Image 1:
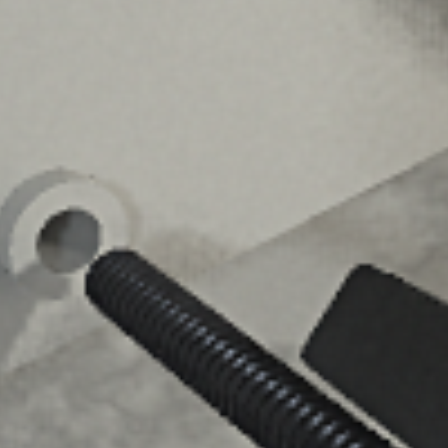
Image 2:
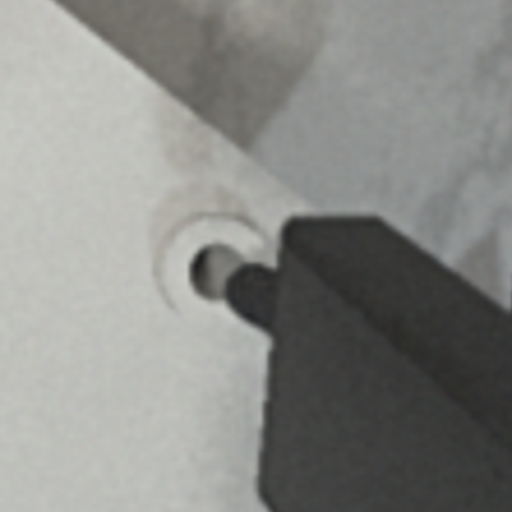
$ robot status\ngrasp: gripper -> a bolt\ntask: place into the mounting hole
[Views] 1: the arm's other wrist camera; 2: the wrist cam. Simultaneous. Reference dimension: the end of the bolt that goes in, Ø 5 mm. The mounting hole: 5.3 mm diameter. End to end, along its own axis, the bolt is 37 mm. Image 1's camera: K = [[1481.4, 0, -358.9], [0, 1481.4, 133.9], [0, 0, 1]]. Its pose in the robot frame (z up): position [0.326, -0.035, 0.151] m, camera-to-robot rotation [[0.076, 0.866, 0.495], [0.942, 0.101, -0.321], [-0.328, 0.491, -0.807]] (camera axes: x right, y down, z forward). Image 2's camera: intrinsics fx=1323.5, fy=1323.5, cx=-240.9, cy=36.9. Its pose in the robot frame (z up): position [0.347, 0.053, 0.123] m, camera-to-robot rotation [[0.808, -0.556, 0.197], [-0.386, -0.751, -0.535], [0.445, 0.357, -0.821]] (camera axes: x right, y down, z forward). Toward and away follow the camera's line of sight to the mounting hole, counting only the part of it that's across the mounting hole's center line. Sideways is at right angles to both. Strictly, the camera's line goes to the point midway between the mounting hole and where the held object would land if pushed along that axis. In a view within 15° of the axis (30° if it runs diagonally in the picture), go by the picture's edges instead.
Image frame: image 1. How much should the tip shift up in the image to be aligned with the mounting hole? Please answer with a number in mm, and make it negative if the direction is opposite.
+0.1
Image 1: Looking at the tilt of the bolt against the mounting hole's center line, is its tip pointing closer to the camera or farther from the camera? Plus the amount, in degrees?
0°
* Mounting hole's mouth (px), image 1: [69, 241]
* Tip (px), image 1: [114, 278]
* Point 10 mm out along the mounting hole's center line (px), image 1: [134, 293]
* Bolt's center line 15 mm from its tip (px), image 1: [231, 372]
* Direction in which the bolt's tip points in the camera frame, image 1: [-0.19, -0.30, 0.94]
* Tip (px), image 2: [251, 290]
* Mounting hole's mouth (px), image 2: [218, 272]
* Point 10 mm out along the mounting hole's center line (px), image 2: [264, 298]
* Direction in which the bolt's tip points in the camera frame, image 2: [-0.02, -0.02, 1.00]
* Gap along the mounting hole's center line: 7.2 mm
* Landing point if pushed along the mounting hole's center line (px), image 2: [219, 273]
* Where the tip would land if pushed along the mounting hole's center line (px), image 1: [68, 242]
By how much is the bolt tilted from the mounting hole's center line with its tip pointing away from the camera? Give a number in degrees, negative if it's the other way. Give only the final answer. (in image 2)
0
